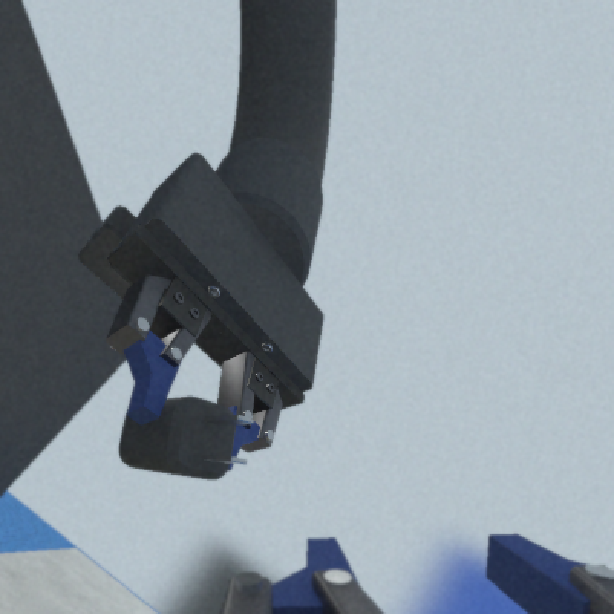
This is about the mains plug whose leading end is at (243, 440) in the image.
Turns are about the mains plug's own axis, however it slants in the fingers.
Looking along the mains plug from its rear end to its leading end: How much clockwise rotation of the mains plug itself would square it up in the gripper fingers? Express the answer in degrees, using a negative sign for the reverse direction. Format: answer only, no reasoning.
-19.8
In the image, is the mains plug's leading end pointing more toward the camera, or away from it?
toward
